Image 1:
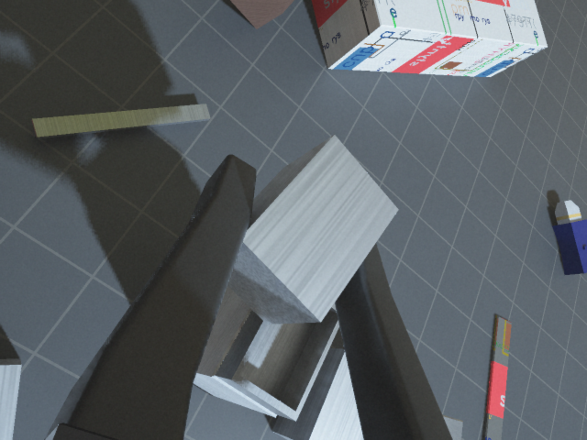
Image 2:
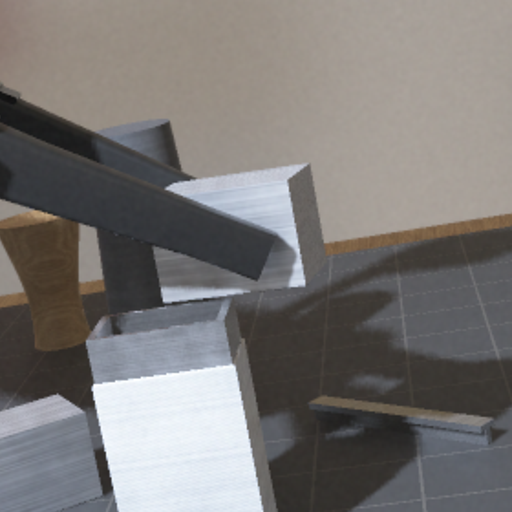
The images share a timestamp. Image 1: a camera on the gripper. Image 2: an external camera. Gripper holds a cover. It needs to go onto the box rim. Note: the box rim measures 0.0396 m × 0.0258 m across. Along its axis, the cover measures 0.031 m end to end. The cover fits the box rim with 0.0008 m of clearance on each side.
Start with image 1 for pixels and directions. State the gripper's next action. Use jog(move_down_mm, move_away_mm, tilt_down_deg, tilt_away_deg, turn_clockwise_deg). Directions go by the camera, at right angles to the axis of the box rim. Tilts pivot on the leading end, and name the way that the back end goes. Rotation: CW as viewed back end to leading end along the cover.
jog(32.4, 3.1, 1, 1, -10)

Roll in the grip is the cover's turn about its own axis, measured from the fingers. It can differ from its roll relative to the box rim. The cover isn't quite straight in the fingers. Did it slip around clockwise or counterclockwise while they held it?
It slipped around clockwise, 18.9 degrees.

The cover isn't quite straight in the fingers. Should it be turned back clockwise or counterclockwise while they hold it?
It should be turned back counterclockwise, 18.9 degrees.
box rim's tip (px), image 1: (294, 342)
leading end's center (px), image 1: (275, 242)
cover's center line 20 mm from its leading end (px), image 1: (306, 230)
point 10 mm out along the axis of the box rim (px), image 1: (311, 343)
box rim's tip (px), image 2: (160, 318)
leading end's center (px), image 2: (246, 282)
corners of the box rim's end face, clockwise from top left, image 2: (102, 316), (233, 296), (223, 320), (85, 341)
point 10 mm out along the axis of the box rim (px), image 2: (154, 284)
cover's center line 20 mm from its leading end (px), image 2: (234, 217)
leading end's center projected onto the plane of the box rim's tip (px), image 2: (247, 285)
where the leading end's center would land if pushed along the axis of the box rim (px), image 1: (273, 242)

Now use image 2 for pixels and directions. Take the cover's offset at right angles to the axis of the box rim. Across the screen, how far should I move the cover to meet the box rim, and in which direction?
27 mm to the left
